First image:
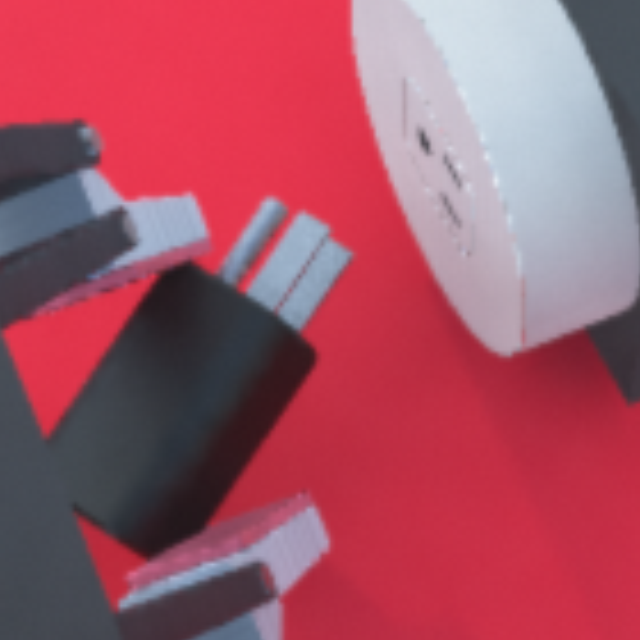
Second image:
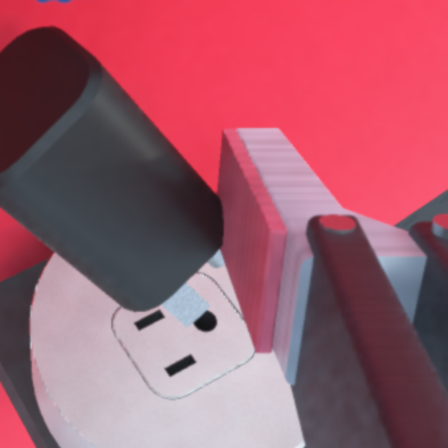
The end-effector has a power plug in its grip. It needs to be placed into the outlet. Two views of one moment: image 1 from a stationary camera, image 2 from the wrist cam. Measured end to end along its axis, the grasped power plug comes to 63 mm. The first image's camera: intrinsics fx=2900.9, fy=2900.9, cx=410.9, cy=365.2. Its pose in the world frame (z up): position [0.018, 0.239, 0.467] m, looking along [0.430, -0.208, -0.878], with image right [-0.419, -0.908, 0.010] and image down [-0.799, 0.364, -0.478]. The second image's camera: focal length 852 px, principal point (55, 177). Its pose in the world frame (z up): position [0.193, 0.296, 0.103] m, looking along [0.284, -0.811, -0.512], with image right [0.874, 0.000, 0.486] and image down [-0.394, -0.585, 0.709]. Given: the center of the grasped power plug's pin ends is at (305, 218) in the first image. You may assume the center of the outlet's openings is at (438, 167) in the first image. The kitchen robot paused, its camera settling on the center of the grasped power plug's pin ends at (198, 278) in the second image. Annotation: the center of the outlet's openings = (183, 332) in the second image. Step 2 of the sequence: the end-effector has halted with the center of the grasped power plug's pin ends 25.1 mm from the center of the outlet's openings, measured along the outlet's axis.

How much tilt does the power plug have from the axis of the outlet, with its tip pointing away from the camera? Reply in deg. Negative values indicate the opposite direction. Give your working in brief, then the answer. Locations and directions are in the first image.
If it were straight, the power plug would be seen about 79° from end-on
It's seen about 83° from end-on
Its rear end leans 83 - 79 = 4° further from the camera, so its tip points nearer to the camera
Final answer: -4

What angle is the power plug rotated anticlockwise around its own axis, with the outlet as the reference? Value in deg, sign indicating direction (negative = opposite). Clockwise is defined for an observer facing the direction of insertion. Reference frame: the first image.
3

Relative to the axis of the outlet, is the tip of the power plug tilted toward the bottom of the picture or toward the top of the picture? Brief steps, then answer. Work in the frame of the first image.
Tip at (305, 218)
50 mm back along its center line: (141, 461)
If it were straight, that would be at (31, 324)
The difference has a component of 168.4 px toward the bottom of the picture
At about 5.94 px/mm, that's 168.4 / 5.94 = 28.4 mm
Its rear end leans asin(28.4 / 50) = 35° that way, so its tip points toward the top of the picture
Final answer: up
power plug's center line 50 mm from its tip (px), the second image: (60, 145)
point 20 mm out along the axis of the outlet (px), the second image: (195, 290)
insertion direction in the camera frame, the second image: [0.00, 0.59, 0.81]
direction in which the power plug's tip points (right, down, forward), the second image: [0.57, 0.52, 0.64]
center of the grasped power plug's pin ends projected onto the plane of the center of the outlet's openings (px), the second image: (183, 332)
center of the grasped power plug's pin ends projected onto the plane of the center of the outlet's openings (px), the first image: (438, 167)

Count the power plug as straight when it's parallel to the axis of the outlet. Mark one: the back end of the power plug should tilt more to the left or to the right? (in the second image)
right

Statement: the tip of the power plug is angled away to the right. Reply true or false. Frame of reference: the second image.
true
